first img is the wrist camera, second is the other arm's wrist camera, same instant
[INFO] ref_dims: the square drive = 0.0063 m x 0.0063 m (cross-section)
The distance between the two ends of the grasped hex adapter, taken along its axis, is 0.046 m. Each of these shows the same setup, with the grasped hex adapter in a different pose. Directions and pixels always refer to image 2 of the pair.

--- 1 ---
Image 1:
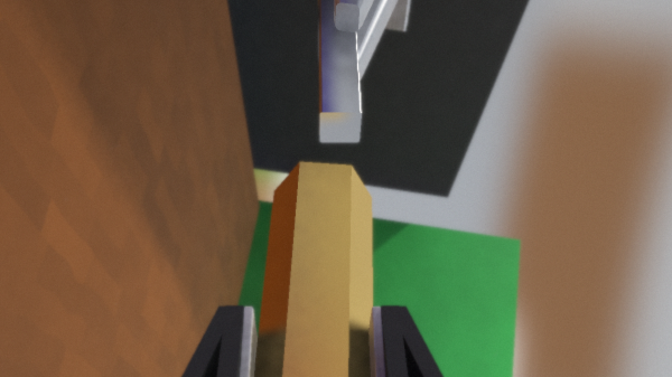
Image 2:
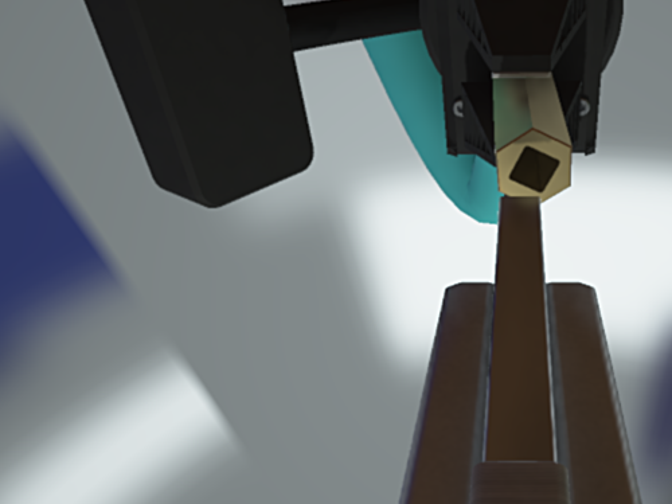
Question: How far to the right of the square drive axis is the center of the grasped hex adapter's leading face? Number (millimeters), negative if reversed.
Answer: 2

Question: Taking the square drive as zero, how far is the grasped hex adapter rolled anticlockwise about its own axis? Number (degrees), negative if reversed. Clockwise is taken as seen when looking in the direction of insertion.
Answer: 27

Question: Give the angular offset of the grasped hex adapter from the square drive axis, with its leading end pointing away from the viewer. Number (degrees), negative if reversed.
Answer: 3

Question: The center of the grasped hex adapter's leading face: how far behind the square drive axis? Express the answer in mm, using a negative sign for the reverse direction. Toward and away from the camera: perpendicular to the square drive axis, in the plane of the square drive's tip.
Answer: -3

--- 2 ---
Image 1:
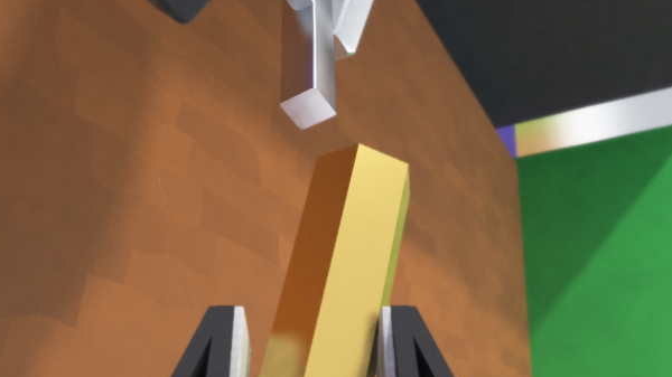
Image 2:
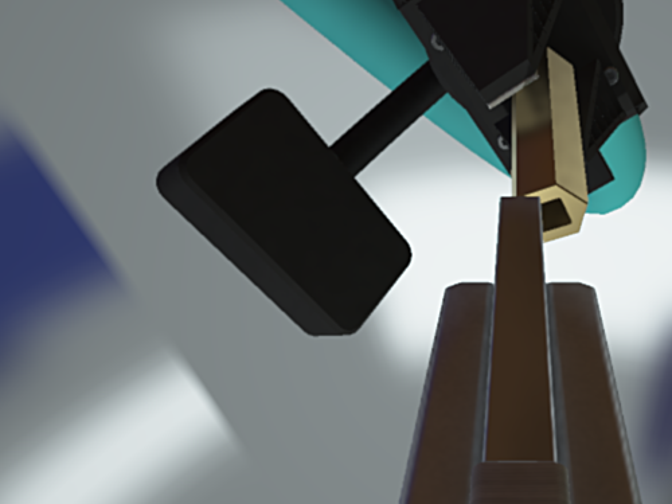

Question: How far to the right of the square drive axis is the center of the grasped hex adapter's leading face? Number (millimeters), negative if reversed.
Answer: 5

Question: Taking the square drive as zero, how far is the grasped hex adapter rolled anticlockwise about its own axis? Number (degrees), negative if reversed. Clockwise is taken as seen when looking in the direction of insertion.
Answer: -23

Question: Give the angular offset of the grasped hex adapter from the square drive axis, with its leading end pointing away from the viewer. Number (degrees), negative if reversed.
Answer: 15

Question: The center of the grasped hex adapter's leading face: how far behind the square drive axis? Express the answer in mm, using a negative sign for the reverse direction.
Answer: 7
